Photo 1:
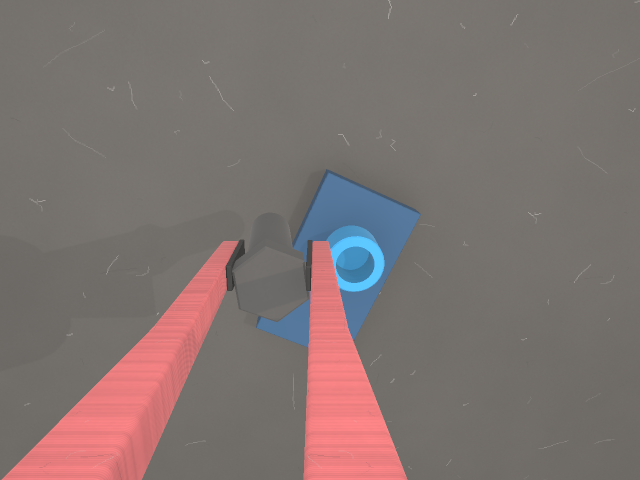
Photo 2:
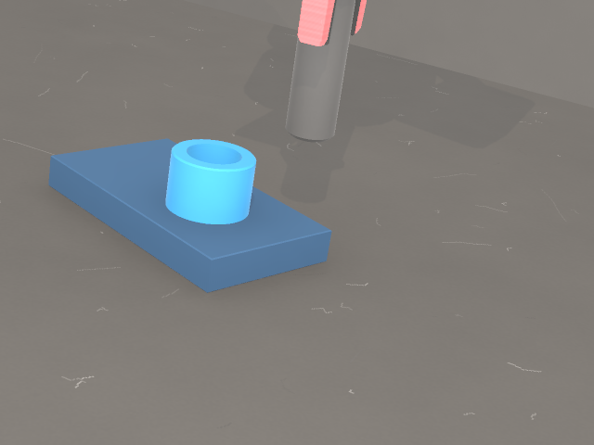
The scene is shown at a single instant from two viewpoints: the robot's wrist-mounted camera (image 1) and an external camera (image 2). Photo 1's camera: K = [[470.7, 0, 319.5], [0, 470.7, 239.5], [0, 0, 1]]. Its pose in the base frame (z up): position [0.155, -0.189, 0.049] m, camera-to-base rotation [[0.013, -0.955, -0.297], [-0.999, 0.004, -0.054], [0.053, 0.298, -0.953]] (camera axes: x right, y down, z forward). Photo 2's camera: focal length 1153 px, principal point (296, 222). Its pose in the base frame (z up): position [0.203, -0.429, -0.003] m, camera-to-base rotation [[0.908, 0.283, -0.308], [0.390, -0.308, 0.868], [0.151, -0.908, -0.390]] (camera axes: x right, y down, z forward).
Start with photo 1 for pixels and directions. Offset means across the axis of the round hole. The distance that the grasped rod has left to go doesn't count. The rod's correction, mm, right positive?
25.1 mm

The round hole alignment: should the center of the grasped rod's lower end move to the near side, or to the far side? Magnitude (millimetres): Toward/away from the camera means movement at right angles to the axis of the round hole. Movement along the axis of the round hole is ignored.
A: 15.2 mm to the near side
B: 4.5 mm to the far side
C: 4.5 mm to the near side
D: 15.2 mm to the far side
D

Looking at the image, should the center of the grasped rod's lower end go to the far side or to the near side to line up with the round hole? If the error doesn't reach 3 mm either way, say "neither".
far side

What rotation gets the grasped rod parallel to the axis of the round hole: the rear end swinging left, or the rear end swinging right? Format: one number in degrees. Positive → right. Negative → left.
-3.0
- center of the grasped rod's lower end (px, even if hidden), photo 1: (270, 230)
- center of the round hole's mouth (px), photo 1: (355, 264)
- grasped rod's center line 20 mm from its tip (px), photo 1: (270, 251)
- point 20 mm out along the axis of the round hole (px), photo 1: (364, 289)
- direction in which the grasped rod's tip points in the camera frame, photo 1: [-0.11, -0.30, 0.95]
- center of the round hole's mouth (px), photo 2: (214, 153)
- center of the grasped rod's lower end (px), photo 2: (309, 134)
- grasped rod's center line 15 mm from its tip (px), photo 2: (318, 75)
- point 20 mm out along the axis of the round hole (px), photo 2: (225, 67)
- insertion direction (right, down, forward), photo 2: [-0.15, 0.91, 0.39]
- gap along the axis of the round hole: 1.0 mm
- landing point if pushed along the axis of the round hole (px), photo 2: (308, 138)
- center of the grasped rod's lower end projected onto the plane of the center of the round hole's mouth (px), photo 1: (270, 229)

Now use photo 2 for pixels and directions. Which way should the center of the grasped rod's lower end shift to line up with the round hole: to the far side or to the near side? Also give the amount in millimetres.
near side, 20.4 mm

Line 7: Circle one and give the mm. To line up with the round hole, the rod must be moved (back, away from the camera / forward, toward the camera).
Forward, toward the camera, 20.4 mm
